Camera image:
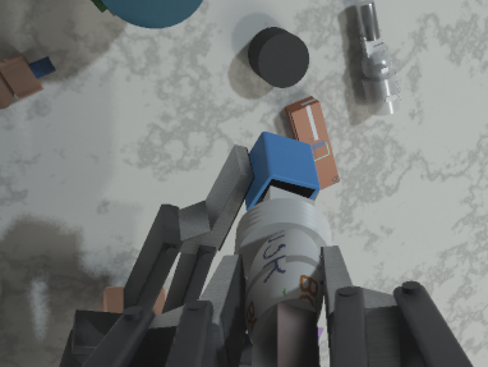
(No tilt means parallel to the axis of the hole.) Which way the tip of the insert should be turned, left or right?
It should be turned to the left.
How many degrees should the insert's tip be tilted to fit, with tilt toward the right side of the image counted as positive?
-5°
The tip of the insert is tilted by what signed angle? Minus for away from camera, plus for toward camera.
-14°
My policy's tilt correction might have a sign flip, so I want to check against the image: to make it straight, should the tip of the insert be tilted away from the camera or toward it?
The tip should be tilted toward the camera.
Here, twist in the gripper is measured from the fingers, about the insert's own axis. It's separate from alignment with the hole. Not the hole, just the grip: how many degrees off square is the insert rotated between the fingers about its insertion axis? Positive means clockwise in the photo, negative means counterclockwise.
28°
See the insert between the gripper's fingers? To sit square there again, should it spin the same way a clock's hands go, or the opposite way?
It should spin the opposite way to a clock's hands, by 28°.
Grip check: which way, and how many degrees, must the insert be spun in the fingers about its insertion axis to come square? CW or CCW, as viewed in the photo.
CCW 28°
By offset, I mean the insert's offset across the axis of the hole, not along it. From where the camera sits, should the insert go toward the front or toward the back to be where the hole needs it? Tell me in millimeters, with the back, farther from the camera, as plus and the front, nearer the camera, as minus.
+13.7 mm
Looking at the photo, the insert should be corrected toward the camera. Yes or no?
No
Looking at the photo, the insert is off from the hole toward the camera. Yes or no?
Yes
